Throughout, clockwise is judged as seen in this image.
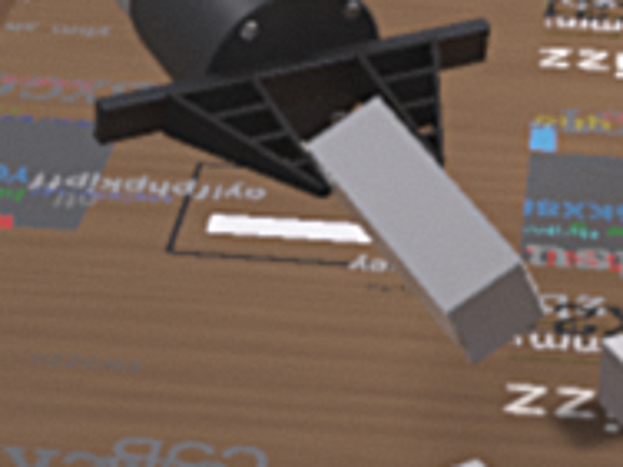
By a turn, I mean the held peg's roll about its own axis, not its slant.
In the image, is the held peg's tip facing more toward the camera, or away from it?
toward

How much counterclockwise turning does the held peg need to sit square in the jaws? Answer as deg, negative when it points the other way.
-28
